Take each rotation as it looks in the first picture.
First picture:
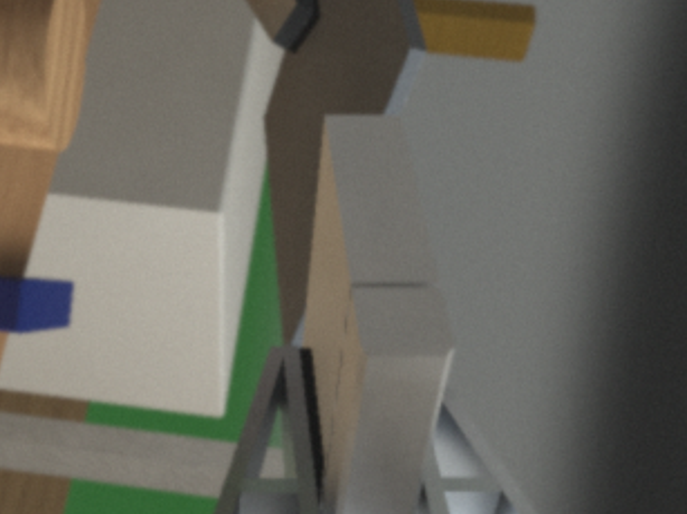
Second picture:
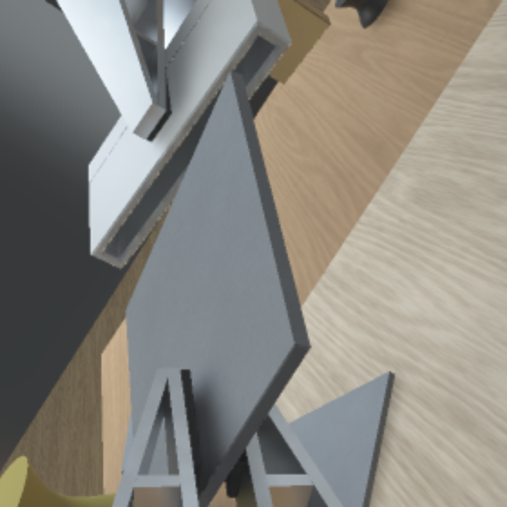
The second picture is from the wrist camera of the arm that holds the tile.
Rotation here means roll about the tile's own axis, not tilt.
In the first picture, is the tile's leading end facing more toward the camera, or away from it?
toward

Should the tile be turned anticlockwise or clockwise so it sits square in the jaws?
clockwise
